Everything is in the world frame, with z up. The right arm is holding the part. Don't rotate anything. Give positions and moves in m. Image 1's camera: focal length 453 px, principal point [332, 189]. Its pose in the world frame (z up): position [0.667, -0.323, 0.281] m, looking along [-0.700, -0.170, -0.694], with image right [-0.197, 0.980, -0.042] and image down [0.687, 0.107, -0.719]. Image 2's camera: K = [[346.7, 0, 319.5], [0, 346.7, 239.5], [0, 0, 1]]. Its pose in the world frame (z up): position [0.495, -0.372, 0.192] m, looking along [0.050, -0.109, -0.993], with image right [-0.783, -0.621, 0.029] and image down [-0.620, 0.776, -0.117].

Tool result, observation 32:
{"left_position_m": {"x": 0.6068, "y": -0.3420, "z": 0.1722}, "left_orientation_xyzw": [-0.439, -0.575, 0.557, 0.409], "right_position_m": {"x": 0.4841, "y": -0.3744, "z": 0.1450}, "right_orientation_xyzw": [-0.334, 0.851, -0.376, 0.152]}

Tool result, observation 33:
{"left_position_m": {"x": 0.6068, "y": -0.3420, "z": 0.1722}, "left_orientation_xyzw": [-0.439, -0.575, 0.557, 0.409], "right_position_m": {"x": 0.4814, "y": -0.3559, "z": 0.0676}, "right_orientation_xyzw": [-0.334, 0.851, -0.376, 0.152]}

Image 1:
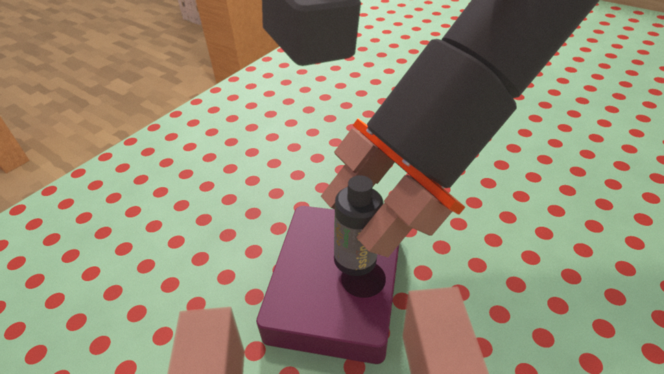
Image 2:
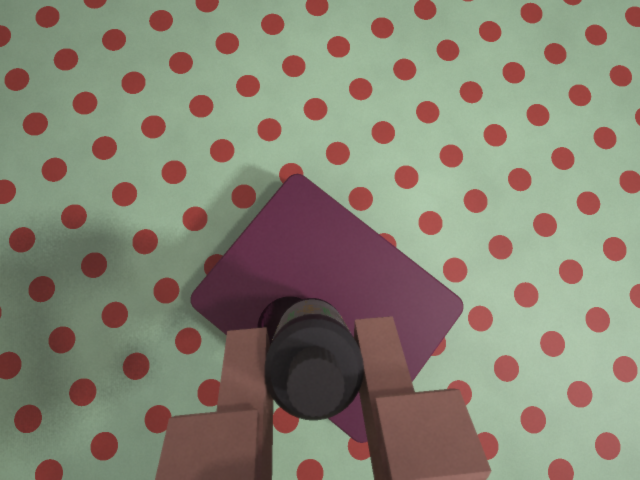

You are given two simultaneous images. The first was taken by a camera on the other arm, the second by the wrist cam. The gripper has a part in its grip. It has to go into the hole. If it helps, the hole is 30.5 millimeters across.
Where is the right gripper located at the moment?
{"x": 0.4814, "y": -0.3559, "z": 0.0676}
